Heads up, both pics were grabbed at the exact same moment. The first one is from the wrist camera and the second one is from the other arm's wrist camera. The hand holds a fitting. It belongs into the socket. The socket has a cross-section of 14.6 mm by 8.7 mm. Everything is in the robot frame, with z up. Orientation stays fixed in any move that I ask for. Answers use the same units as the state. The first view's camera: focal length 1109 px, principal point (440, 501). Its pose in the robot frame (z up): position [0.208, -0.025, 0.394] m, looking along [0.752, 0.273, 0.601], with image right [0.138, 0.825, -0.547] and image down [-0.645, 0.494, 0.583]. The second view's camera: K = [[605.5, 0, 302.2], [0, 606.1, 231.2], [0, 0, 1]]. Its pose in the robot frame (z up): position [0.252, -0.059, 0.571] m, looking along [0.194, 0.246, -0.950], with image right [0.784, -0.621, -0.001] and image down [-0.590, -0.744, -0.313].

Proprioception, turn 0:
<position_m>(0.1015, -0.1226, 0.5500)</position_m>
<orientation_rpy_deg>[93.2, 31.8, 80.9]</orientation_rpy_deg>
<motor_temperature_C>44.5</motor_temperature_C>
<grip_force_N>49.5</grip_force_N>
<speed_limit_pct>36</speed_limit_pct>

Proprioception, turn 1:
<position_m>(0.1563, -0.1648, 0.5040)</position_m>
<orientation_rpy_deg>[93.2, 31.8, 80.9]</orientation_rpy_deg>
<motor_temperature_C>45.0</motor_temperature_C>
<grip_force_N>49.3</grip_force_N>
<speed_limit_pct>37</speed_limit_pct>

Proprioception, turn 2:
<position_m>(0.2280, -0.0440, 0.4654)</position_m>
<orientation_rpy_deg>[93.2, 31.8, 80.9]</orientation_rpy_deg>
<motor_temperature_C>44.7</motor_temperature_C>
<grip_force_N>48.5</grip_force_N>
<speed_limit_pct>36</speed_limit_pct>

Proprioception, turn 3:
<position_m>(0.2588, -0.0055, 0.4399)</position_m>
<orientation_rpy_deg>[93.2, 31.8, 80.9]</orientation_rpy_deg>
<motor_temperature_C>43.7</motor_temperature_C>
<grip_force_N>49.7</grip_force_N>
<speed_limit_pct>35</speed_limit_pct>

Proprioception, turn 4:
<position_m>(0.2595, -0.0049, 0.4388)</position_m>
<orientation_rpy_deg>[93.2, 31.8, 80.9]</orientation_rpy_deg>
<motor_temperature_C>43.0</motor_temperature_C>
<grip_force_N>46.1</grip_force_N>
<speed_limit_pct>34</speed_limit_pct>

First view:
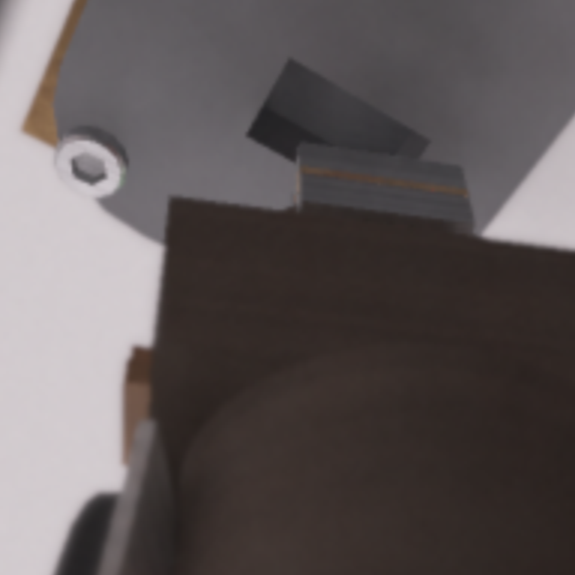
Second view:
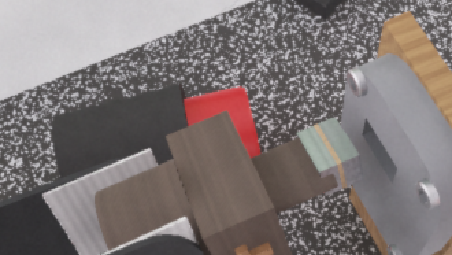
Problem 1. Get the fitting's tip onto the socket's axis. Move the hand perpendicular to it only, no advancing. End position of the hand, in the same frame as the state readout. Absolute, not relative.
(0.2588, -0.0088, 0.4386)
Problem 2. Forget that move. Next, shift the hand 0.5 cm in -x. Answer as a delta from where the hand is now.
(-0.0050, 0.0000, 0.0000)
